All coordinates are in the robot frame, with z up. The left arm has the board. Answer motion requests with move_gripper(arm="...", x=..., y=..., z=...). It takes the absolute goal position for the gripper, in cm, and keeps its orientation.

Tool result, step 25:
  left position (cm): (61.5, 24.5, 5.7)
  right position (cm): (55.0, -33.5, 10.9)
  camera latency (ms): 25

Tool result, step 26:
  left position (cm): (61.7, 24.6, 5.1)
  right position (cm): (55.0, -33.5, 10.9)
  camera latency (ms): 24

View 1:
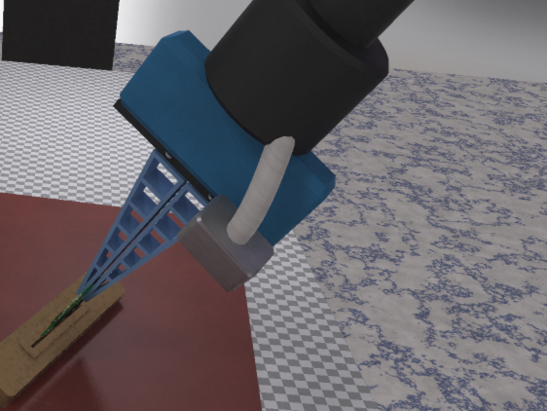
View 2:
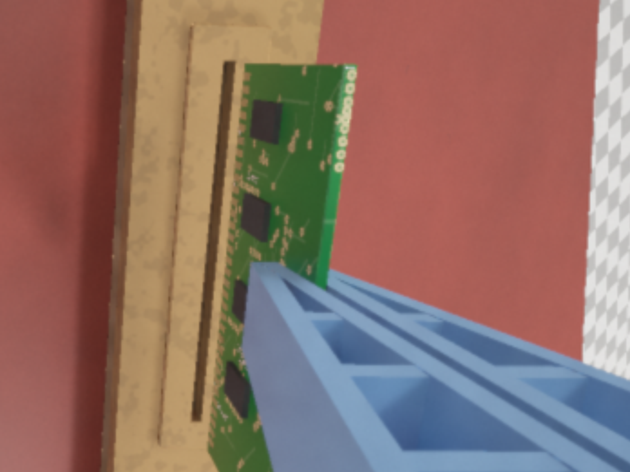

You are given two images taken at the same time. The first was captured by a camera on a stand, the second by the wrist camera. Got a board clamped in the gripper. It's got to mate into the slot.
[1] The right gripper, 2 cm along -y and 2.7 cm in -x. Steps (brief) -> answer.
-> Now at (55.0, -33.5, 10.9)
Move by (-2.7, -2.0, 0.0)
x: 55.0 - 2.7 = 52.3
y: -33.5 - 2.0 = -35.5
z: 10.9 + 0.0 = 10.9
Final answer: move_gripper(arm="right", x=52.3, y=-35.5, z=10.9)
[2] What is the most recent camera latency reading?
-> 24 ms
